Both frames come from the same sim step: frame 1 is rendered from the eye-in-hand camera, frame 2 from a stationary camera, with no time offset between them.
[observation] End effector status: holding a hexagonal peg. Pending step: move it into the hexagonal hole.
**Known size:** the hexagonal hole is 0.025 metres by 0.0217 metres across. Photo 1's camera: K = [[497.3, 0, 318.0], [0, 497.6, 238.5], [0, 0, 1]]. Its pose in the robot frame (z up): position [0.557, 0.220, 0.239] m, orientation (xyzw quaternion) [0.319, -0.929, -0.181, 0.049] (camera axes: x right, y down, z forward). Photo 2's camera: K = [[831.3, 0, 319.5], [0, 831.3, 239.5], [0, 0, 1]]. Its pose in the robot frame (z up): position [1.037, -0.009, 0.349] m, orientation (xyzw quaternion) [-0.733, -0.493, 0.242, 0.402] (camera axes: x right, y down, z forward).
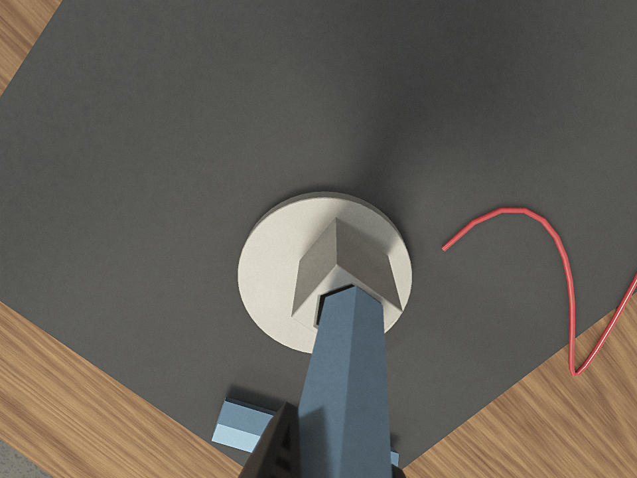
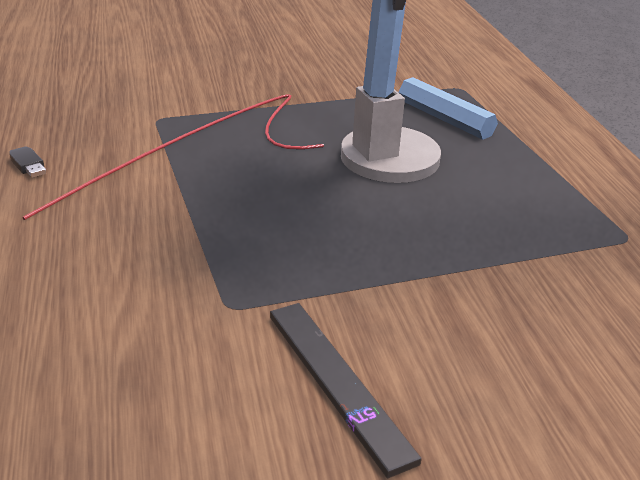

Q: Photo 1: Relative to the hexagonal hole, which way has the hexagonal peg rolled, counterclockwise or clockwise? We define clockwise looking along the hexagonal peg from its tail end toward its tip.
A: counterclockwise
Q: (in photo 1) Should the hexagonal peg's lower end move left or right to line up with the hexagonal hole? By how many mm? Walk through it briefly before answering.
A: Tip at [352, 316], hexagonal hole at [346, 314]
Gap along the axis ≈ 1.7 mm
Pushed straight in, it lands at [351, 314]
Its miss has a component of 5.2 px right
Scale that way ≈ 2.68 px/mm
Offset = 5.2 / 2.68 = 1.9 mm
Answer: left, 1.9 mm
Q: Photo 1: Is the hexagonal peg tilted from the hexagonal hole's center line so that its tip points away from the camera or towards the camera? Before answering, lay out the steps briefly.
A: If it were straight, the hexagonal peg would be seen about 31° from end-on
It's seen about 24° from end-on
Its tail end leans 31 - 24 = 7° towards the camera, so its tip points away from the camera
Answer: away
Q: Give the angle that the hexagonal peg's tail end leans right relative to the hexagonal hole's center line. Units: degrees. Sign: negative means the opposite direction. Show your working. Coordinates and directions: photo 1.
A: Tip at [352, 316]
50 mm back along its center line: [344, 392]
If it were straight, that would be at [358, 409]
The difference has a component of 13.0 px left
At about 3.63 px/mm, that's 13.0 / 3.63 = 3.6 mm
Its tail end leans asin(3.6 / 50) = 4° that way, so its tip points right
Answer: -4
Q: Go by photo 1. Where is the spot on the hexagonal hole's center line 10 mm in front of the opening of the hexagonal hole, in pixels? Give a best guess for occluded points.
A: [347, 329]
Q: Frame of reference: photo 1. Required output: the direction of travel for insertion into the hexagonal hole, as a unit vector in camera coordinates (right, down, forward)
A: [0.02, -0.37, 0.93]
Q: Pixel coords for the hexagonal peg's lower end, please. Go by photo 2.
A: [378, 89]
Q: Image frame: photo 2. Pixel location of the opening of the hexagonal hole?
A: [380, 92]
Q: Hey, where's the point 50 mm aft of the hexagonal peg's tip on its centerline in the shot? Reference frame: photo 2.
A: [385, 32]
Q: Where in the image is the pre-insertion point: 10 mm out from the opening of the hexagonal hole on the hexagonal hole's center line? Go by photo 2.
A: [381, 80]
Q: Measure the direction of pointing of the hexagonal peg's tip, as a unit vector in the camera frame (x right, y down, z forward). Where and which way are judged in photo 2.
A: [-0.06, 0.74, 0.67]
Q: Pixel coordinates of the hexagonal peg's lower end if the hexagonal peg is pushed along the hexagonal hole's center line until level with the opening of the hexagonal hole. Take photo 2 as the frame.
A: [378, 91]
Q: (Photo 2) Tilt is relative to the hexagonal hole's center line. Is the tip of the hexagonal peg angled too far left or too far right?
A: Too far left
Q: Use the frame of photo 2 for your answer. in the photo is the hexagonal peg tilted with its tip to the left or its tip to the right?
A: left
